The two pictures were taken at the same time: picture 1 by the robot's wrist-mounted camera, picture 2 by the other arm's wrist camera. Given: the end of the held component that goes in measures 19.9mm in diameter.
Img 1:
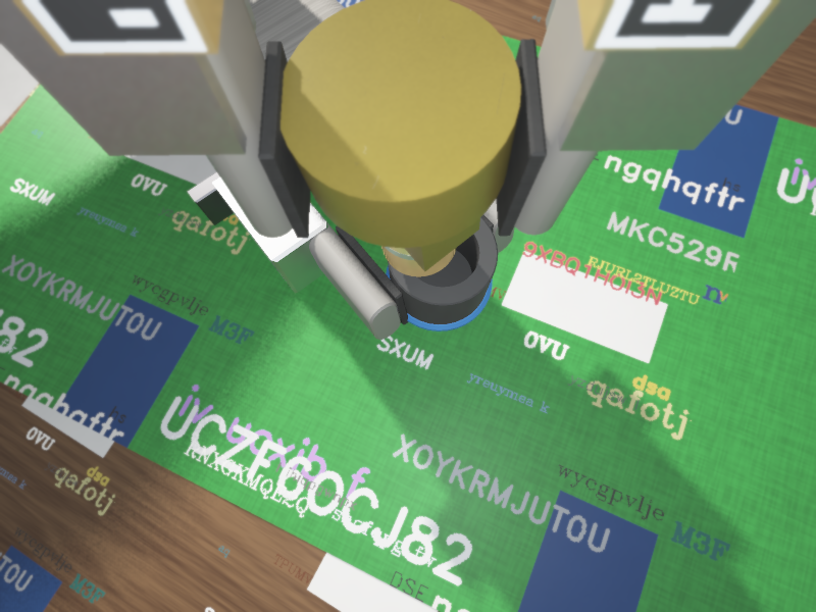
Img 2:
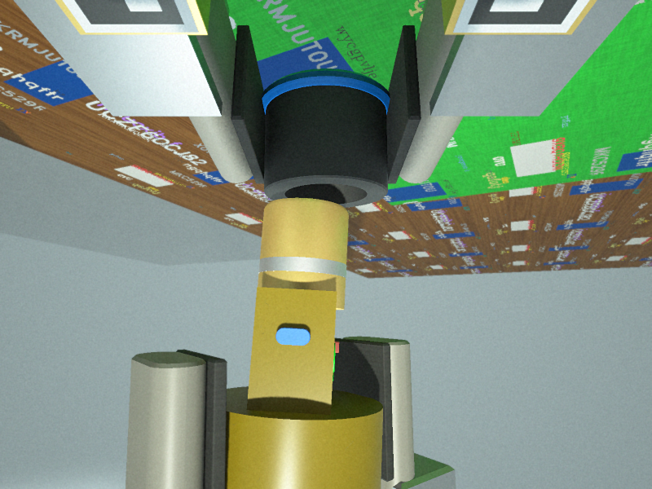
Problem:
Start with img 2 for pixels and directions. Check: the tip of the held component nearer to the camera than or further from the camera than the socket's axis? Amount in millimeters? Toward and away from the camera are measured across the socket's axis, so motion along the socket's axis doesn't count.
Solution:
nearer, 4.3 mm

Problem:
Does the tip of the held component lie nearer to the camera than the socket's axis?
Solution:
yes

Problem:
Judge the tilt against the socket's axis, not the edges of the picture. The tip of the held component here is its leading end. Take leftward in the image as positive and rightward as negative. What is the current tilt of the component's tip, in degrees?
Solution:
-3°

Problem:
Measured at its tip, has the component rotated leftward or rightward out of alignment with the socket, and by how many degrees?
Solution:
Rightward, 3°

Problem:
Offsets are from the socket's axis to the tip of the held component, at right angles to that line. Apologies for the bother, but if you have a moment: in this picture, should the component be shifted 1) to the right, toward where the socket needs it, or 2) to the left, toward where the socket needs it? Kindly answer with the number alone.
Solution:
1

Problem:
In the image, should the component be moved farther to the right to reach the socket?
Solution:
Yes

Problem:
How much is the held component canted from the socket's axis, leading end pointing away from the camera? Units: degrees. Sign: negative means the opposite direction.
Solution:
2

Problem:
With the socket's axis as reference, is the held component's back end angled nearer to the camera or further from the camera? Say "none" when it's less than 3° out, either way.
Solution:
none
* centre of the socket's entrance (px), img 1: (442, 251)
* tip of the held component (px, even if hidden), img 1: (419, 242)
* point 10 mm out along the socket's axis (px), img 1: (444, 236)
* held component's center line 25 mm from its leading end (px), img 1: (413, 198)
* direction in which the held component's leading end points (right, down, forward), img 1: [0.08, 0.28, 0.96]
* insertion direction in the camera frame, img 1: [0.01, 0.28, 0.96]
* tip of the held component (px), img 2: (306, 209)
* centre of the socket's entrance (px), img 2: (326, 195)
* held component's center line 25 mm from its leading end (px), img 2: (299, 316)
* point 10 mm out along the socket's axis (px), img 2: (326, 234)
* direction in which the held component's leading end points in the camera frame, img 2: [0.06, -0.98, 0.18]
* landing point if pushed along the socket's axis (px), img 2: (306, 190)
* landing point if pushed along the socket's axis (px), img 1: (419, 249)

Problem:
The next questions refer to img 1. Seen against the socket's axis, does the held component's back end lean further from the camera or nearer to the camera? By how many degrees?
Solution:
0°

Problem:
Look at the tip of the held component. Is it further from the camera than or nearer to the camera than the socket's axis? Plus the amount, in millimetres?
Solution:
further, 0.2 mm
